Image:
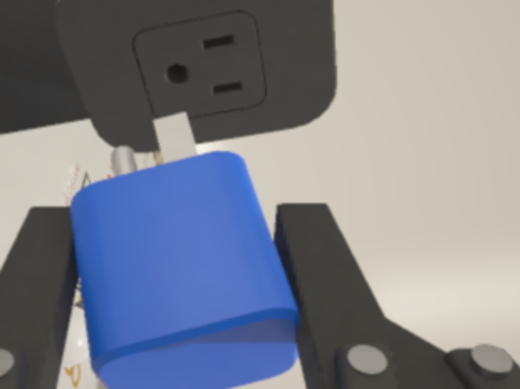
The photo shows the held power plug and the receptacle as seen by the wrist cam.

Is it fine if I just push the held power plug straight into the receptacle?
No. Swing the held power plug's tail end 13° left and 10° closer to the camera, pivoting on its tip. Twist it 3° counterclockwise, as seen from its tail end. Move the held power plug 0.0108 m right and 0.0020 m farther from the camera. Then slide it straight in.
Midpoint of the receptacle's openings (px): [201, 70]
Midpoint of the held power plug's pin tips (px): [150, 145]
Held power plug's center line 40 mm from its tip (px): [194, 328]
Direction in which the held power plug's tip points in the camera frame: [-0.20, -0.79, 0.58]
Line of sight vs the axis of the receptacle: 32°
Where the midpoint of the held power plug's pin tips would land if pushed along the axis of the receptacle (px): [155, 62]
